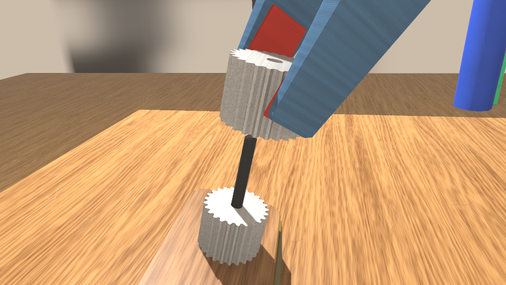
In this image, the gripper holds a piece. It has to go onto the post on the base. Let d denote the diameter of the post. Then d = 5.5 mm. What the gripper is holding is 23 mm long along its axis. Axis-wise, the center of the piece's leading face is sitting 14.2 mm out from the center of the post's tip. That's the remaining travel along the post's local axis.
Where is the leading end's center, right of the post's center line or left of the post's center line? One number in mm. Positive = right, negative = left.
2.7
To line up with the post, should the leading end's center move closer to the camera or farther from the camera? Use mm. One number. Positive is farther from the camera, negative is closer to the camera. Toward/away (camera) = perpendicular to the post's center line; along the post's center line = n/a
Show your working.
Leading end at (261, 122), post at (251, 136)
Gap along the axis ≈ 14.2 mm
Pushed straight on, it lands at (253, 156)
Its miss has a component of 19.6 px closer to the camera
Scale that way ≈ 1.02 px/mm
Offset = 19.6 / 1.02 = 19.2 mm
Answer: 19.2
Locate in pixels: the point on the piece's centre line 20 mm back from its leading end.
(273, 68)
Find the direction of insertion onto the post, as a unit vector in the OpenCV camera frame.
[-0.19, 0.90, 0.40]
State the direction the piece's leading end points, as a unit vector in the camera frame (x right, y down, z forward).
[-0.19, 0.90, 0.40]
